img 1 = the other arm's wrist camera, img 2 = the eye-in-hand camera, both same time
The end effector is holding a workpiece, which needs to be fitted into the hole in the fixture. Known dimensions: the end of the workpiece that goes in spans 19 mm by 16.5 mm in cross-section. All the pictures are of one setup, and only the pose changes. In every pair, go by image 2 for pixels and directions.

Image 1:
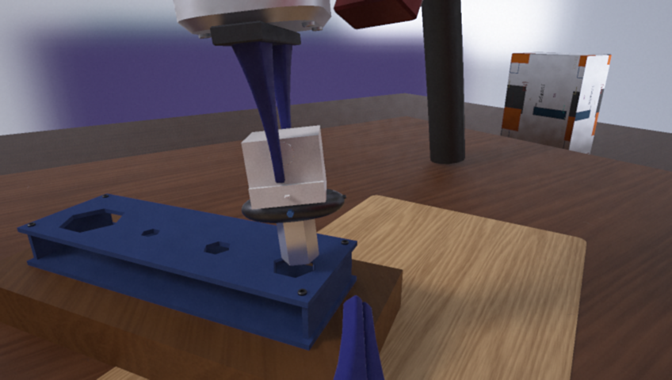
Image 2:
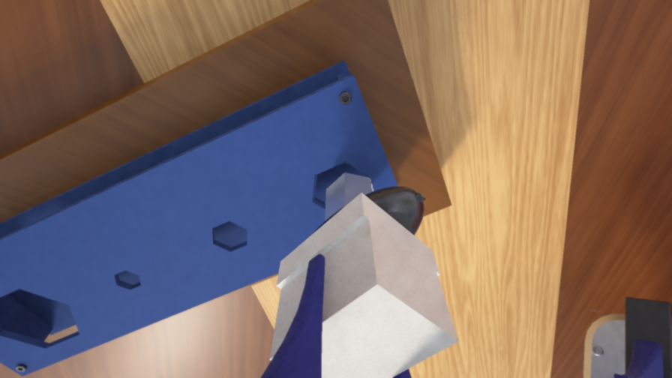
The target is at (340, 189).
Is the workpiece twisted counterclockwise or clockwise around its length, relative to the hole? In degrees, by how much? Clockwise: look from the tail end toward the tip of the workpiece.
counterclockwise, 23.4°
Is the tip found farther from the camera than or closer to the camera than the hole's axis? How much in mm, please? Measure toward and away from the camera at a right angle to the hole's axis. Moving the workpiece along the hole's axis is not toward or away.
closer, 0.7 mm
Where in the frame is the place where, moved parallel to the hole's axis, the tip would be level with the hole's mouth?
(349, 185)
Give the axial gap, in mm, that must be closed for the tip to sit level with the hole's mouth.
5.2 mm

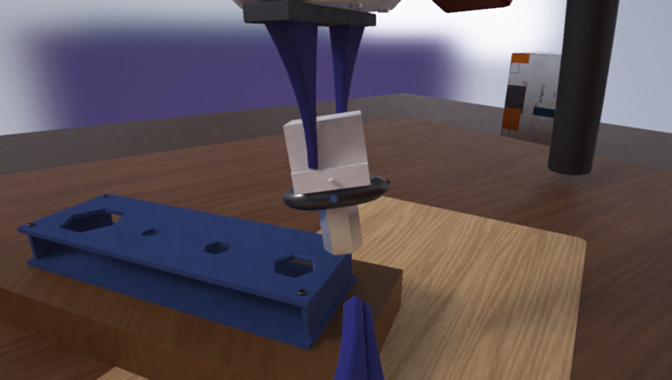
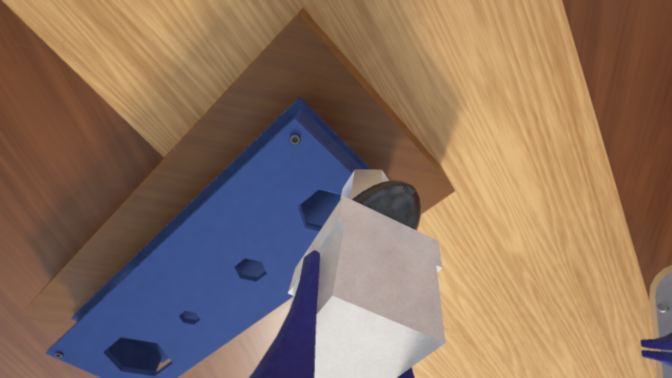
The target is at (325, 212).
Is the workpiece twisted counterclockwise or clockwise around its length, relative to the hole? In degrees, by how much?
counterclockwise, 20.9°
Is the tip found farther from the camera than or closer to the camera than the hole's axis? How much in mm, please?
closer, 18.8 mm
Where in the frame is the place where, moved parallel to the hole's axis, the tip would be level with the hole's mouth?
(365, 170)
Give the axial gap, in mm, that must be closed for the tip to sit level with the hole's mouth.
13.3 mm

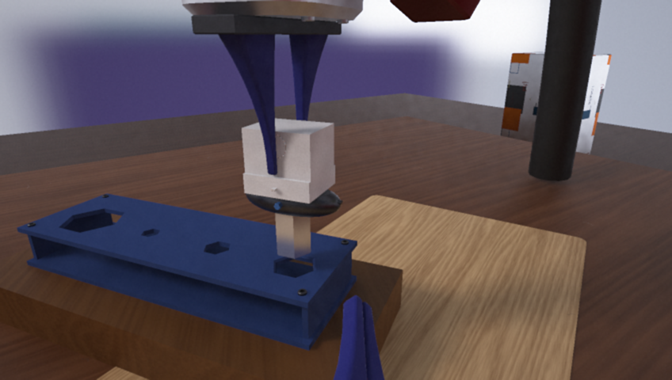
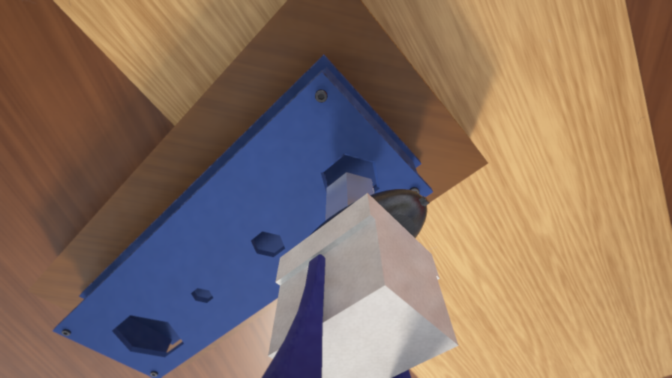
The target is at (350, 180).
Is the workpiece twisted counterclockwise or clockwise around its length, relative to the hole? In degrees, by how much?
0.0°
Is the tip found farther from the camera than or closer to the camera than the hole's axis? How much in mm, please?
0.0 mm
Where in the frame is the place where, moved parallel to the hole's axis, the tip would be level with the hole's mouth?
(350, 180)
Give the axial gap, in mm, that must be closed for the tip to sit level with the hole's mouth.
8.8 mm

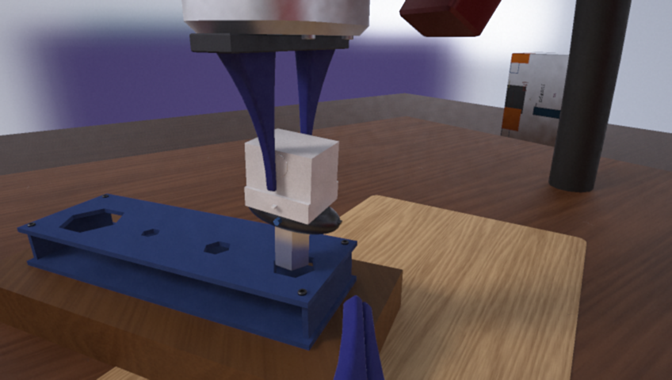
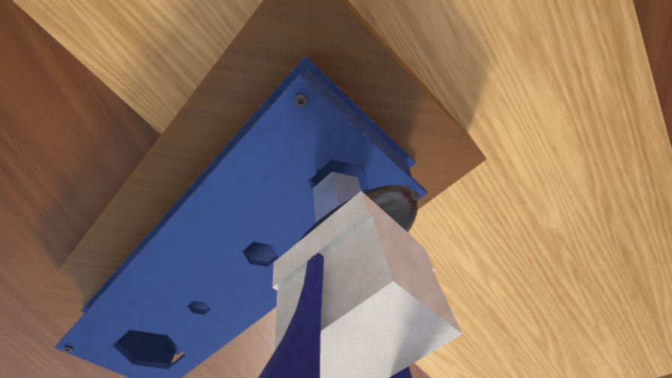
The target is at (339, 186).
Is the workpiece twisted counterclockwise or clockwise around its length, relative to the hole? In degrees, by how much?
clockwise, 3.3°
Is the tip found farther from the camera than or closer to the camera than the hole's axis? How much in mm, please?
farther, 0.9 mm
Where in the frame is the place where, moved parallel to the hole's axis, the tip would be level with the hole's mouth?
(337, 188)
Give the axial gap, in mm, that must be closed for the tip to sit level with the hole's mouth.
2.8 mm

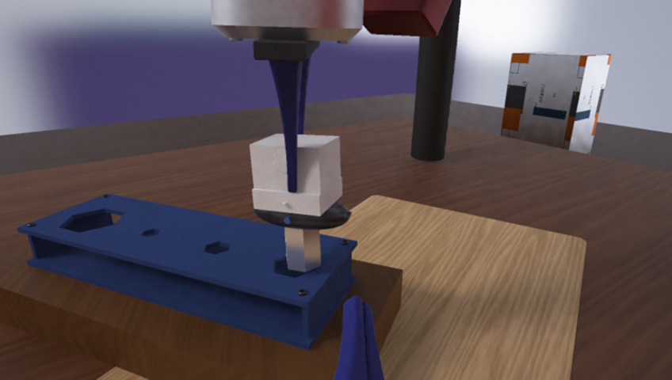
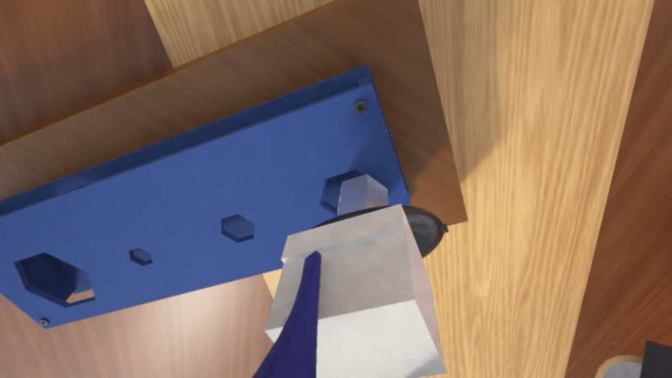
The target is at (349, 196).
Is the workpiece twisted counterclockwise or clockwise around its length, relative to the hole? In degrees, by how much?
counterclockwise, 2.1°
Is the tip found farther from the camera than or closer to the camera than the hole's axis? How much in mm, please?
closer, 1.8 mm
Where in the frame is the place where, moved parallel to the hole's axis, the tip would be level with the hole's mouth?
(362, 191)
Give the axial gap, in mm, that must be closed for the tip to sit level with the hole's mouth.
2.0 mm

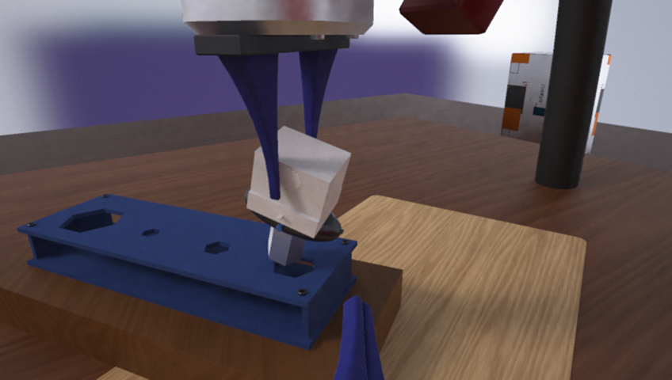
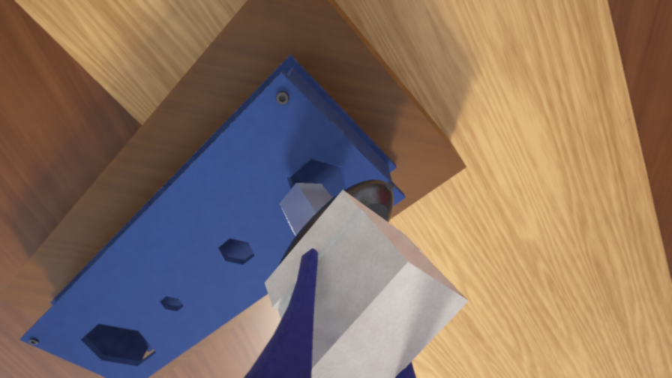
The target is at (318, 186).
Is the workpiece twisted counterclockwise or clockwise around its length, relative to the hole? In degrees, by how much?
counterclockwise, 3.0°
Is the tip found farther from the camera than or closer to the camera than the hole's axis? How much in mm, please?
farther, 4.2 mm
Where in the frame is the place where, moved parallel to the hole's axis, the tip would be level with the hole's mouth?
(305, 194)
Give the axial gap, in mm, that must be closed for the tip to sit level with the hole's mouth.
5.6 mm
